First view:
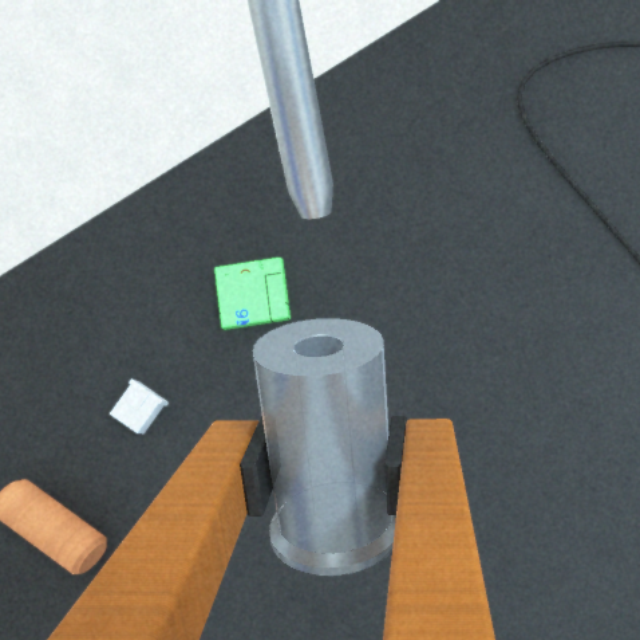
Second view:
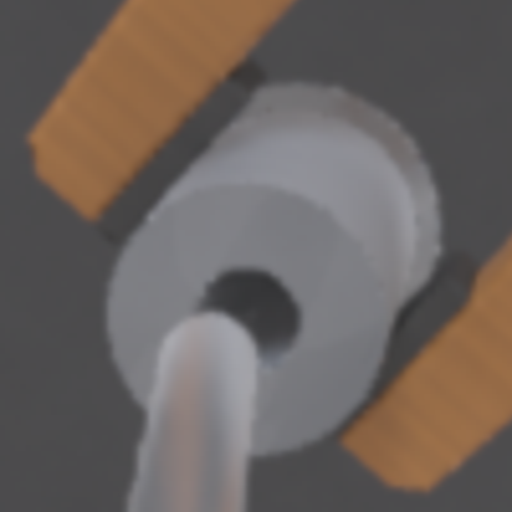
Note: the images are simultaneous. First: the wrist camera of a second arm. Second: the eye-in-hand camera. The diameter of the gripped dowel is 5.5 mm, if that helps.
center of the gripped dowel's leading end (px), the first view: x=315, y=213
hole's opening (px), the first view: x=318, y=345
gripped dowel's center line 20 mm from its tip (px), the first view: x=280, y=37
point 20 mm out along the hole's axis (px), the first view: x=304, y=201
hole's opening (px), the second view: x=246, y=320
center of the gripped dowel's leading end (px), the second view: x=211, y=345
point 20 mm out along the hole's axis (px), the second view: x=205, y=398
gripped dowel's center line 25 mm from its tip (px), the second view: x=190, y=485
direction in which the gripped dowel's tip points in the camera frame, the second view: [-0.07, -0.32, 0.95]
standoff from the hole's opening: 19.1 mm
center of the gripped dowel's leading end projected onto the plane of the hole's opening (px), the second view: x=250, y=276
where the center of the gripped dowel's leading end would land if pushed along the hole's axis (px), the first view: x=329, y=352
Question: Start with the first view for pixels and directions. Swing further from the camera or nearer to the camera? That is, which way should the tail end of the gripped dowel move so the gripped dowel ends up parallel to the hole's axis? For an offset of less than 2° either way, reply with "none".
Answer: none
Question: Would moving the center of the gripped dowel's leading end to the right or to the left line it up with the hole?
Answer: left
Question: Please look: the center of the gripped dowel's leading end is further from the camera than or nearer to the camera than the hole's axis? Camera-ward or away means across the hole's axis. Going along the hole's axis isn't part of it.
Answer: nearer
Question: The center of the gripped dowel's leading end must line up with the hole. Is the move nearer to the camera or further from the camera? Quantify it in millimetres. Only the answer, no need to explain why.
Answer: further, 2.6 mm
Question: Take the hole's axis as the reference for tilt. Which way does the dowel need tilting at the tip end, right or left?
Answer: Left
